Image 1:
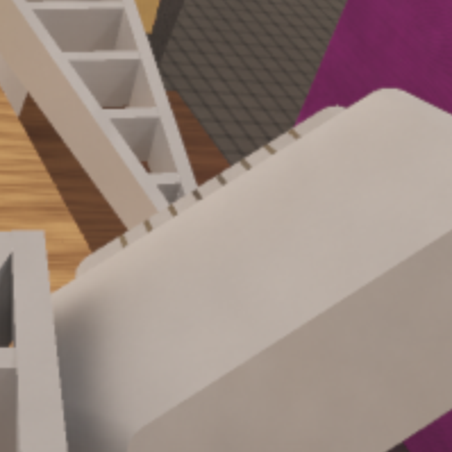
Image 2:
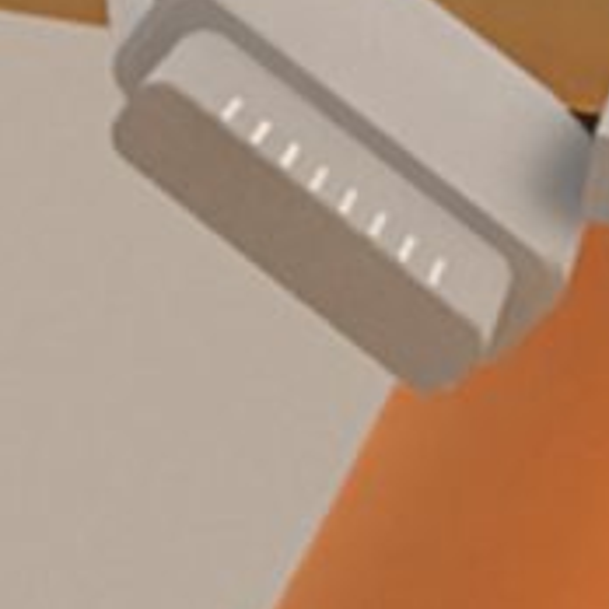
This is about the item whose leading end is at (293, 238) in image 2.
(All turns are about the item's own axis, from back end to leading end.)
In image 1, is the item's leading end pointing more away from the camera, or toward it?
away
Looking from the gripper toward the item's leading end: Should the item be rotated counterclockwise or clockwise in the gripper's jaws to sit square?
clockwise
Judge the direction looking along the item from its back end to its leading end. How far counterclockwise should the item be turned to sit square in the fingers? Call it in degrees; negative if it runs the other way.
-31
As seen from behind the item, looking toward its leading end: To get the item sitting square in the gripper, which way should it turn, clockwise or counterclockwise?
clockwise
